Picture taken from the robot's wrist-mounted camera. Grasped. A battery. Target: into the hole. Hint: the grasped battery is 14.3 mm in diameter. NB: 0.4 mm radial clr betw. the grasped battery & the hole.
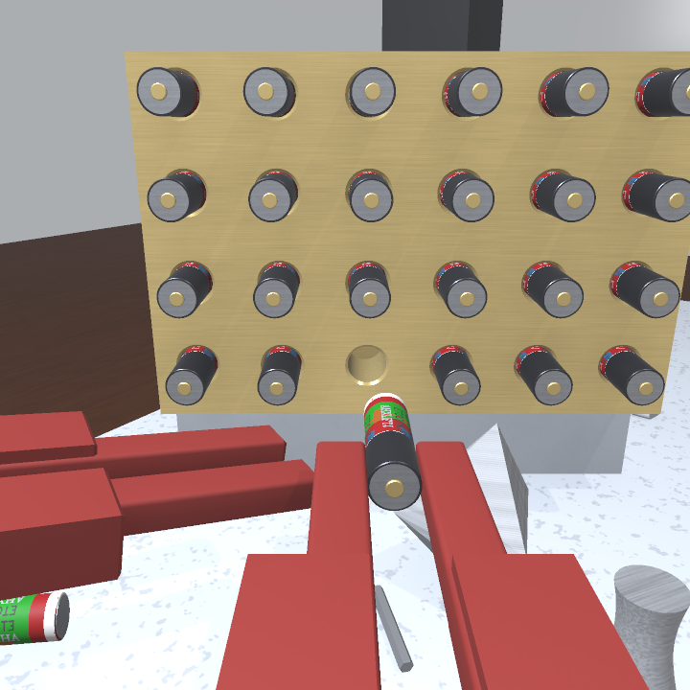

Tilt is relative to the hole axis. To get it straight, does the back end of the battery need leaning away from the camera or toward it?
Away from the camera
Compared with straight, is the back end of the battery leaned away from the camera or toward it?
Toward the camera
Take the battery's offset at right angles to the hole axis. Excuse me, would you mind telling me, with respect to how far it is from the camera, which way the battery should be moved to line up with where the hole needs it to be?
Nearer the camera
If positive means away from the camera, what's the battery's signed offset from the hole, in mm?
+1.4 mm
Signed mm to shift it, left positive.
4.6 mm
